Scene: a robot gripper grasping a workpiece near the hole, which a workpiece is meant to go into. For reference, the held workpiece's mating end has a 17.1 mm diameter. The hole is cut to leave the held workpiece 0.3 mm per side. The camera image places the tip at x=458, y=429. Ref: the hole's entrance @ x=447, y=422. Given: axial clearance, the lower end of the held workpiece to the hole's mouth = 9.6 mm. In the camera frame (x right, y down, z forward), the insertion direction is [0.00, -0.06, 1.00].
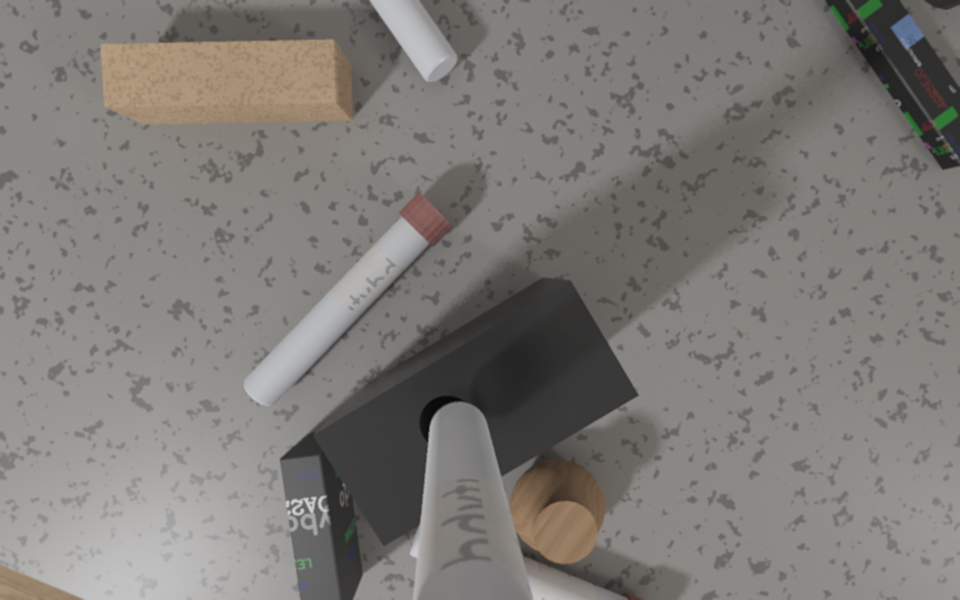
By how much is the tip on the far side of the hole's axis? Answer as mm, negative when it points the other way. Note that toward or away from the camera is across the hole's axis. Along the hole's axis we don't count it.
-1.7
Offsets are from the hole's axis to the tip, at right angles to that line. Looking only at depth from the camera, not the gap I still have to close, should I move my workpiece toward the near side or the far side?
Toward the far side.
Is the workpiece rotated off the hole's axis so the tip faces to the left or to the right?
Left
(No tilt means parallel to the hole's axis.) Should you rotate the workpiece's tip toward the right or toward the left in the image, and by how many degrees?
Toward the right, 4°
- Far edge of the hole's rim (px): x=441, y=449
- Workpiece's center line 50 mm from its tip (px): x=464, y=504
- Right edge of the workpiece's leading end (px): x=483, y=434
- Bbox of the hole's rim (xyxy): [419, 395, 474, 450]
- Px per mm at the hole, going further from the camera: 3.1
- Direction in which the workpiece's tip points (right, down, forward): [-0.08, -0.06, 1.00]
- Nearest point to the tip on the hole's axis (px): x=444, y=432
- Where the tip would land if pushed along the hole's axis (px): x=460, y=420
